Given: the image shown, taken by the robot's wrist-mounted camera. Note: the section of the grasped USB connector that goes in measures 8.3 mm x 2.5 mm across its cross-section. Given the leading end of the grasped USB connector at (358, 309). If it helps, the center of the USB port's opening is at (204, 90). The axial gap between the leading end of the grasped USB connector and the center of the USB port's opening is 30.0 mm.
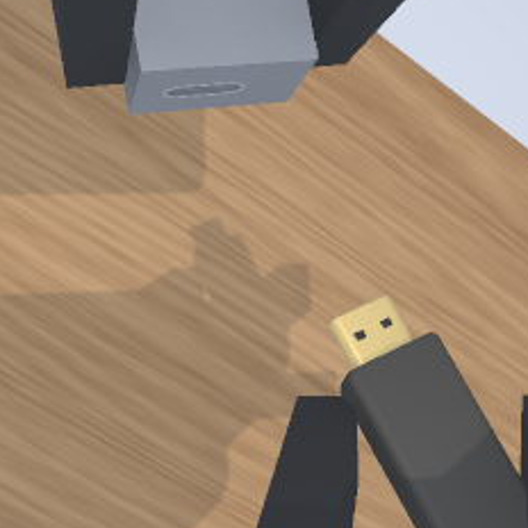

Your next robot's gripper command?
Swing the grasped USB connector's tail end 17.8 deg left and 10.7 deg to the far side, pivoting on its tip. Shift the grasped USB connector 13.3 mm left and 3.7 mm to the far side. Then push it straight in.

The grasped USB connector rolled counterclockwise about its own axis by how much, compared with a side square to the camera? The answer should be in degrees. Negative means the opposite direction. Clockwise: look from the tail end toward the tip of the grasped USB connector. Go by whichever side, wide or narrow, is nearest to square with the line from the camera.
-19.4

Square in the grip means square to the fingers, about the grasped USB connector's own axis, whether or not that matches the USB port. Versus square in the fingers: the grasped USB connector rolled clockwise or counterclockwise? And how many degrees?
Clockwise, 15.8 deg
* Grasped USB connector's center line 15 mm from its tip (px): (419, 417)
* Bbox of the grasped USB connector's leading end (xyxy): [327, 294, 387, 324]
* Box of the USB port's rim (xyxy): [166, 83, 240, 96]
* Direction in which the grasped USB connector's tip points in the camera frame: [-0.49, -0.86, 0.16]
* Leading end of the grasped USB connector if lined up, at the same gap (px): (249, 331)
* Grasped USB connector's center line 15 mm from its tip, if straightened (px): (381, 432)
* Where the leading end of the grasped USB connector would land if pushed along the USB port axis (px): (311, 63)
